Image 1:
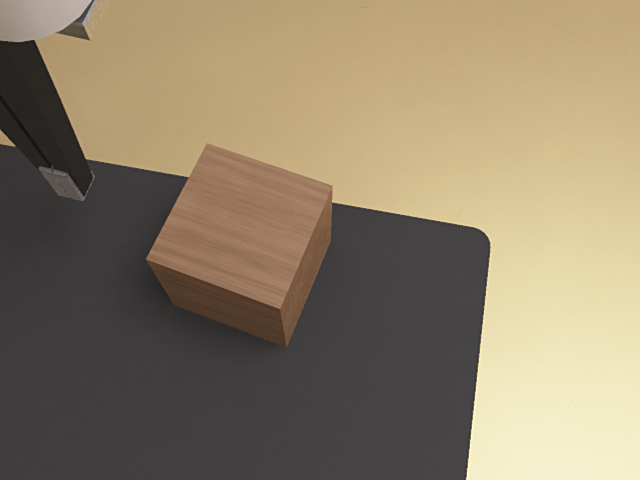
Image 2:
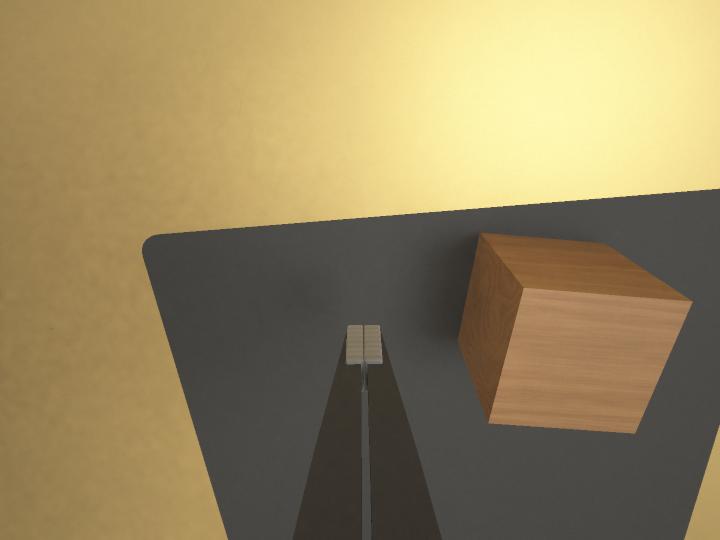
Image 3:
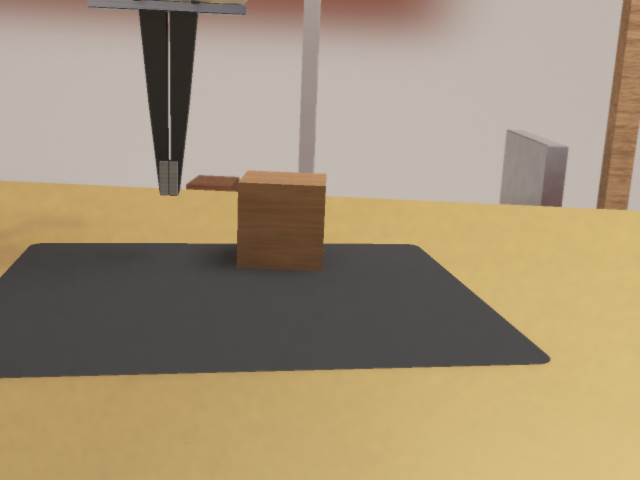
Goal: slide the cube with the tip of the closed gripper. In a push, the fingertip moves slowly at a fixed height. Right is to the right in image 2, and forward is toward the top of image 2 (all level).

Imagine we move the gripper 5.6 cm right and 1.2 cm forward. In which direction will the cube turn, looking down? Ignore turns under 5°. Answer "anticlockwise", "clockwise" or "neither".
clockwise

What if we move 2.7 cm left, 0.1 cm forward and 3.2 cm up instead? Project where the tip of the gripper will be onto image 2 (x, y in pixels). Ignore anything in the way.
(273, 394)

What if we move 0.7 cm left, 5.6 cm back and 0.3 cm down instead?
(346, 450)

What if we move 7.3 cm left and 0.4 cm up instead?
(156, 345)
